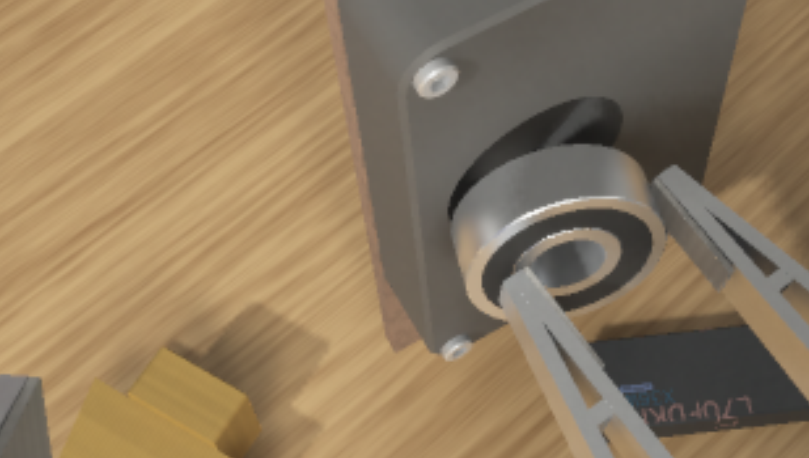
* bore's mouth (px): (536, 166)
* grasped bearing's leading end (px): (549, 211)
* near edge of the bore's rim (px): (511, 129)
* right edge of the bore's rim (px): (620, 108)
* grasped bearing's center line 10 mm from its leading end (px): (566, 258)
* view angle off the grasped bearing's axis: 55 degrees
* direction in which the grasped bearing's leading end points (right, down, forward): [-0.25, -0.73, 0.63]
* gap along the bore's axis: 7.7 mm
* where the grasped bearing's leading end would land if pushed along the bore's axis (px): (526, 176)
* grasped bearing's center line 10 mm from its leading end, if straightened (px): (581, 257)
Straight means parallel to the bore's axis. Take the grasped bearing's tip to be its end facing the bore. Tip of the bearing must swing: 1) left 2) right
1
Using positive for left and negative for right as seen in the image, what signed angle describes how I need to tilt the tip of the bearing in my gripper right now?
13°
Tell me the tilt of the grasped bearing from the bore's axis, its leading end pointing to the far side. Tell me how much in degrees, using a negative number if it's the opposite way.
13
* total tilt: 18 degrees
